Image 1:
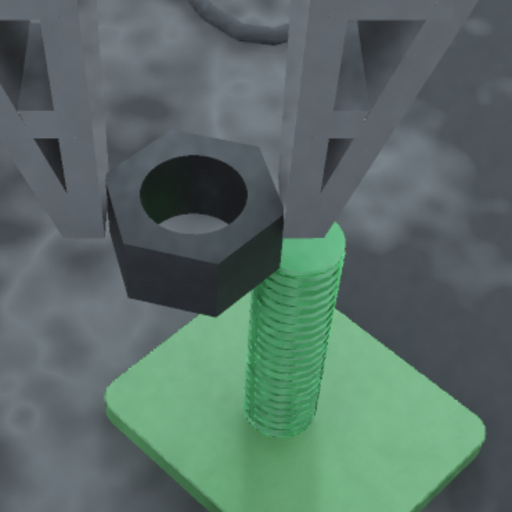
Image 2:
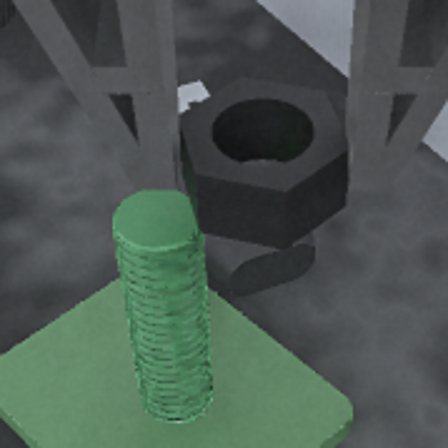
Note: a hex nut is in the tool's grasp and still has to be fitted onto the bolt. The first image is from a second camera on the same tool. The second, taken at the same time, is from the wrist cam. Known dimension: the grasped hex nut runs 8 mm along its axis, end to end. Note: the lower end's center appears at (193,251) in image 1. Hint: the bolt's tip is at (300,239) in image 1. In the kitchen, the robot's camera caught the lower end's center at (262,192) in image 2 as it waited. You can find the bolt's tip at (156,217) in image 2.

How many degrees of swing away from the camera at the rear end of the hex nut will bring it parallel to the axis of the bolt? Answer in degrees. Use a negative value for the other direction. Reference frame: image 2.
0.0
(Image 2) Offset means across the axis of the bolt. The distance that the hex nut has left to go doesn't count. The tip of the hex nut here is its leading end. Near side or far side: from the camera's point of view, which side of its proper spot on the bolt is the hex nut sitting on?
Far side
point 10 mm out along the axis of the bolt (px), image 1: (309,170)
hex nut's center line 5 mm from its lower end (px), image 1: (193,218)
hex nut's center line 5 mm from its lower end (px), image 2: (262,157)
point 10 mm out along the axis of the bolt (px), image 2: (148,145)
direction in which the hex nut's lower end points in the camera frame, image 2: [0.00, 0.61, 0.79]
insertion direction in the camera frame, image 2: [0.00, 0.61, 0.79]
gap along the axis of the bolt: 1.1 mm
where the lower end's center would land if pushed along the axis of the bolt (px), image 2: (262,199)
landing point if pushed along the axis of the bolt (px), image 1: (193,258)
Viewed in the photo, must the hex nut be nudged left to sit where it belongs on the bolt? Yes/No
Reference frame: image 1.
No
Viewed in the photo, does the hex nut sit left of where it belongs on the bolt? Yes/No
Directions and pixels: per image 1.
Yes
